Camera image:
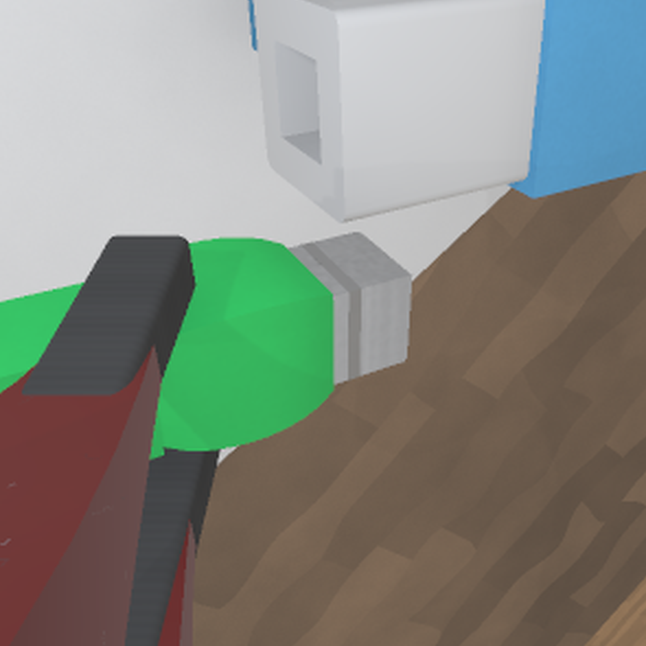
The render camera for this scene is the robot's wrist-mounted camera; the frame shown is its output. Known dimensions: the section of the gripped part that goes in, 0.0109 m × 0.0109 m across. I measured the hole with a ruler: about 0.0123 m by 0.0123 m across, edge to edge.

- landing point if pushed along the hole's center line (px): (392, 292)
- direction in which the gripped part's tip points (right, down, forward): [0.86, -0.27, 0.43]

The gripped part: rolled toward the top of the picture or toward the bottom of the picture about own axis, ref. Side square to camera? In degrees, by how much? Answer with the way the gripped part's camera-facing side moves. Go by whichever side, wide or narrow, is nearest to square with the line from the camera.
36 deg down
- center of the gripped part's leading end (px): (384, 294)

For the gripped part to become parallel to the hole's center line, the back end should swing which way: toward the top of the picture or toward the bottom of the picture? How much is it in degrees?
0 deg

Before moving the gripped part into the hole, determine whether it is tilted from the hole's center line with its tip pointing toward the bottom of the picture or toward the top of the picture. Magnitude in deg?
0 deg
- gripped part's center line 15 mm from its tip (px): (258, 330)

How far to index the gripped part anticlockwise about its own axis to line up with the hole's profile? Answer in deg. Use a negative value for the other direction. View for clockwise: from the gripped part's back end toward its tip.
+3
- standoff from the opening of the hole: 1.0 mm

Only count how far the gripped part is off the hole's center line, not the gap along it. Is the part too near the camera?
Yes

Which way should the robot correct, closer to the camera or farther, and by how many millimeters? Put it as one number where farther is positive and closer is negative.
+14.9 mm
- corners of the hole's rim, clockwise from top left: (273, 39), (316, 59), (321, 165), (281, 137)
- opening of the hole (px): (297, 101)
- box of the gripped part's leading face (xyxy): [361, 233, 412, 356]
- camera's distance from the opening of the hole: 10.0 cm

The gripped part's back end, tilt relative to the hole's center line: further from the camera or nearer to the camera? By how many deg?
1 deg nearer
